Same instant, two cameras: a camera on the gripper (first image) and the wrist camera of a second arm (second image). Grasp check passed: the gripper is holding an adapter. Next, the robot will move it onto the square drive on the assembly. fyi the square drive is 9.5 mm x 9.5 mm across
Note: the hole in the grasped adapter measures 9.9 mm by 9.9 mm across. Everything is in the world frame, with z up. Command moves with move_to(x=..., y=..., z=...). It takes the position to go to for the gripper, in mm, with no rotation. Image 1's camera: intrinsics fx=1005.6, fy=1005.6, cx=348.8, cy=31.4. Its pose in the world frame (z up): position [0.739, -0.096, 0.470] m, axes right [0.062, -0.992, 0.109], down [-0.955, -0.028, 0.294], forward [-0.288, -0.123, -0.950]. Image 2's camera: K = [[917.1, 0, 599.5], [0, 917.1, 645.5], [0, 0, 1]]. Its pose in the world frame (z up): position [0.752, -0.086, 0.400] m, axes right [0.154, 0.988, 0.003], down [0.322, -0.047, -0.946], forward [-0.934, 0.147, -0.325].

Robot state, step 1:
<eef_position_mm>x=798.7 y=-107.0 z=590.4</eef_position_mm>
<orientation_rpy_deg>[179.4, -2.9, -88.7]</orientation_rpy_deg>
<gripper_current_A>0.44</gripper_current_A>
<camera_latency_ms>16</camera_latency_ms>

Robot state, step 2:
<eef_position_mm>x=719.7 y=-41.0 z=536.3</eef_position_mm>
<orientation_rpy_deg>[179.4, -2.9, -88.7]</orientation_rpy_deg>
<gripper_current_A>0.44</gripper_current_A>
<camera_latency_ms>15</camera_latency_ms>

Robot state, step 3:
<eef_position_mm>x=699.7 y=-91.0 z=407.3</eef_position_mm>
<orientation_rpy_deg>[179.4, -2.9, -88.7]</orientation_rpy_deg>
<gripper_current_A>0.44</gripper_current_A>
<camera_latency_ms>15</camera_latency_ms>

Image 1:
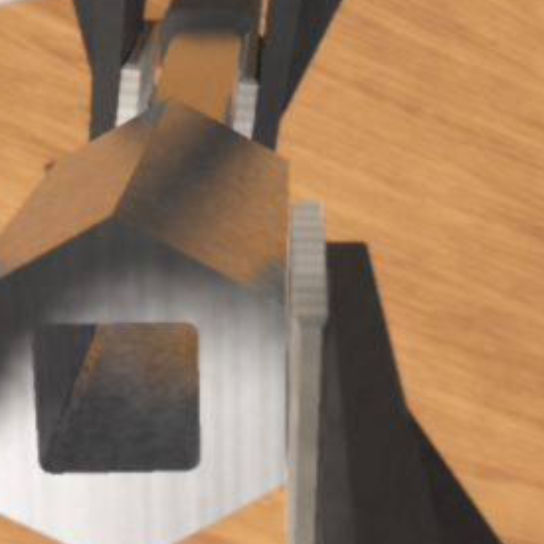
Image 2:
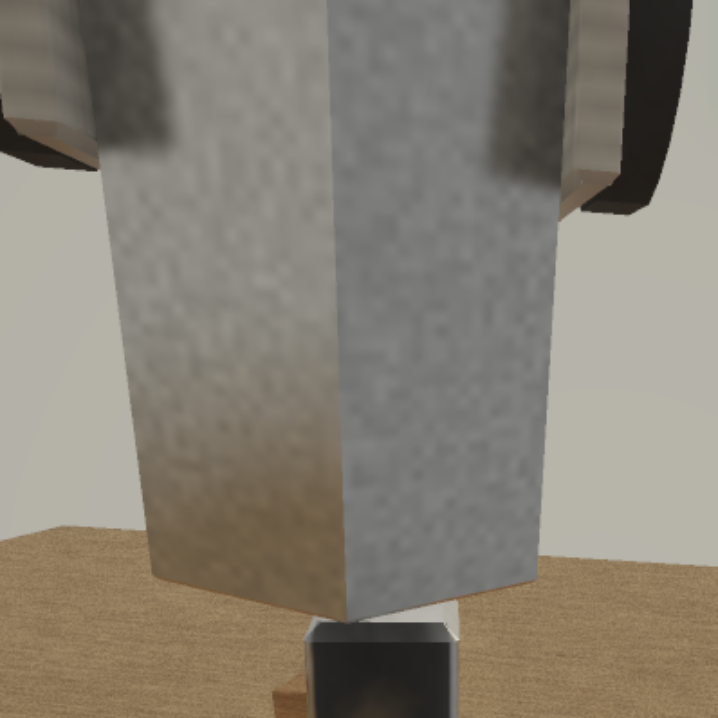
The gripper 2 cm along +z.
move_to(x=699.7, y=-91.0, z=427.3)
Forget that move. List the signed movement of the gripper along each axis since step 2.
x=-20.0 y=-50.0 z=-129.0
